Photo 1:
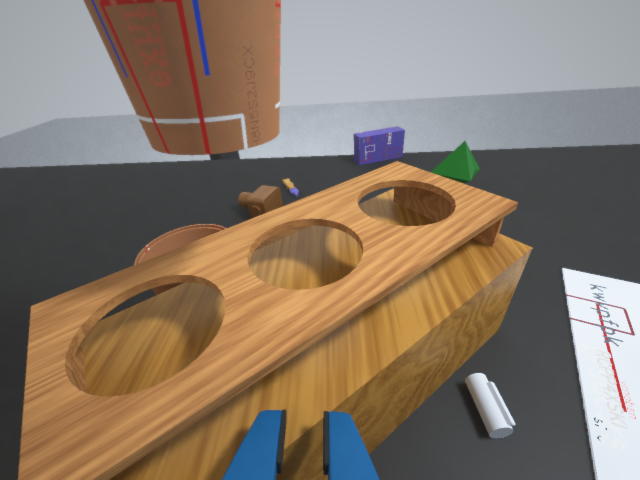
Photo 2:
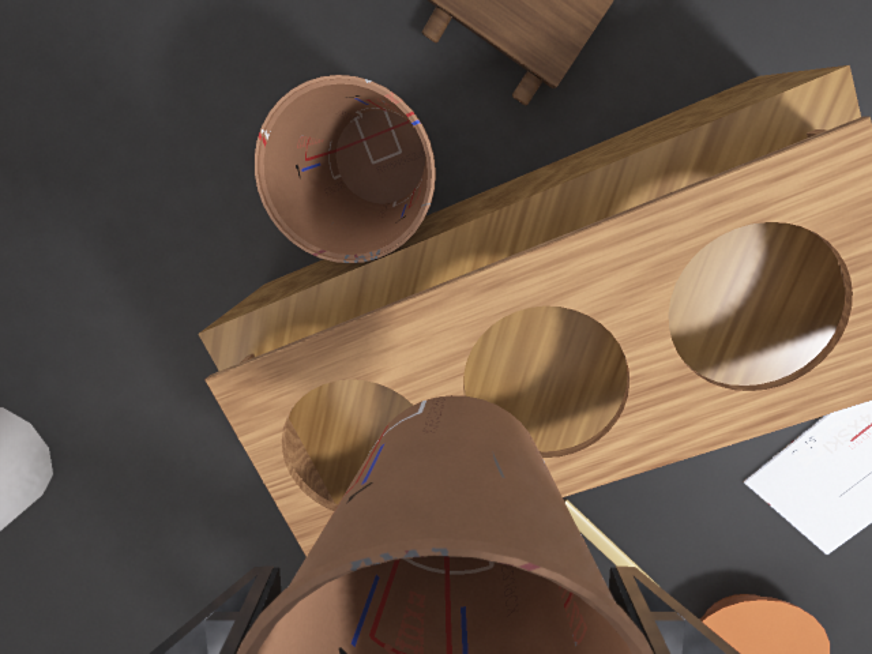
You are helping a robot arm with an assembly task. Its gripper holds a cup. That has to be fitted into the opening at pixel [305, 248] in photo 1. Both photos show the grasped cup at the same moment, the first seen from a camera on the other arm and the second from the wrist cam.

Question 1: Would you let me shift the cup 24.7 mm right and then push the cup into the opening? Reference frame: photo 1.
Not yet. Tilt the cup's back end 2 deg left and 2 deg closer to the camera, pivoting on its leading end. Then make that move, and slide it straight in.
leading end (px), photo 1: (217, 136)
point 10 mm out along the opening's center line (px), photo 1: (303, 230)
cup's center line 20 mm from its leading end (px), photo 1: (203, 67)
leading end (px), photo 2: (455, 475)
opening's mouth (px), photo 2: (545, 385)
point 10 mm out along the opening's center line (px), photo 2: (547, 398)
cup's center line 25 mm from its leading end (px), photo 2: (453, 536)
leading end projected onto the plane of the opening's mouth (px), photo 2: (466, 385)
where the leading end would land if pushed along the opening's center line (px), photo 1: (250, 260)
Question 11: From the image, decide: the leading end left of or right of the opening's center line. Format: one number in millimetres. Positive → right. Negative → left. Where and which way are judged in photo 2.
-24.8
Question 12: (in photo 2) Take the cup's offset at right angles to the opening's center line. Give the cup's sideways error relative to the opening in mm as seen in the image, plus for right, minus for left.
-24.8 mm
